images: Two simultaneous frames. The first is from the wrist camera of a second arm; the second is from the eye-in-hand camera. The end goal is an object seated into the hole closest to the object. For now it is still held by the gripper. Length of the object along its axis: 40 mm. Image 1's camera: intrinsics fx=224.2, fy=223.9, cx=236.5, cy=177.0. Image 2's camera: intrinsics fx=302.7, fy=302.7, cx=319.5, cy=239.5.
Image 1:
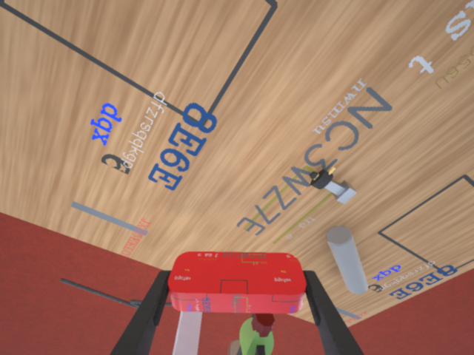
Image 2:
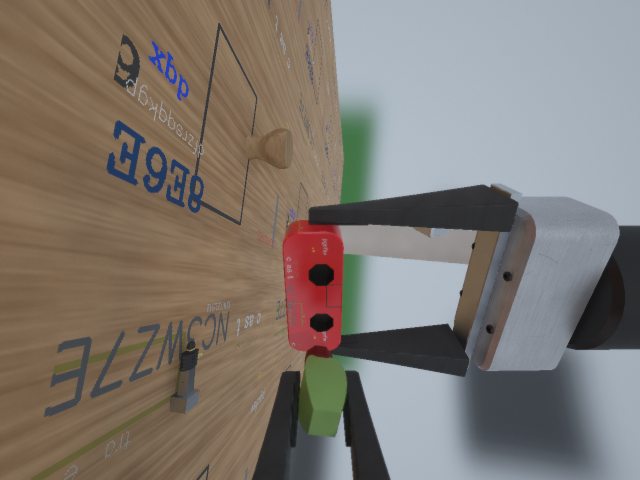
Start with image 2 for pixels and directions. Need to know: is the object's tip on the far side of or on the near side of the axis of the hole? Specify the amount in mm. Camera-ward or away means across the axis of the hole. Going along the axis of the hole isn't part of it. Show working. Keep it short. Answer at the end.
Image 2: tip at (318, 356), hole at (321, 322)
Image 1: tip at (265, 316), hole at (264, 295)
Let g be the gap along the axis, d the offset away from image 2's camera, and s the offset to the right in image 2
s ≈ -2.0 mm
In image 2 it looks 16.1 mm out along the axis: 0.65 g + 0.76 d + 0.01 s = 16.1
In image 1 it looks 1.5 mm across the axis (right is positive): 0.99 d + 0.15 s = 1.5
Solving: g = 22.7 mm, d = 1.8 mm
So: far side, 1.8 mm

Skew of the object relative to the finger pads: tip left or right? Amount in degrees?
left, 3 degrees

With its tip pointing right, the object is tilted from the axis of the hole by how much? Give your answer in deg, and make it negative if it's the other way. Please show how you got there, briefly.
Tip at (318, 356)
30 mm back along its center line: (322, 402)
If it were straight, that would be at (318, 415)
The difference has a component of 4.0 px right
At about 2.52 px/mm, that's 4.0 / 2.52 = 1.6 mm
Its back end leans asin(1.6 / 30) = 3° that way, so its tip points left
So: -3

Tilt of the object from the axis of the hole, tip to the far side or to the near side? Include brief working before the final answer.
If it were straight, the object would be seen about 47° from end-on
It's seen about 34° from end-on
Its back end leans 47 - 34 = 13° to the near side, so its tip points to the far side
So: far side
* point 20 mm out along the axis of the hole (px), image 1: (262, 317)
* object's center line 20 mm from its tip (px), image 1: (257, 336)
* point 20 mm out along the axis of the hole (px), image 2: (322, 350)
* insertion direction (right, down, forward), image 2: [-0.01, -0.43, 0.90]
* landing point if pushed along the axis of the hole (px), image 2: (318, 325)
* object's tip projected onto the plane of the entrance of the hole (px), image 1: (267, 293)
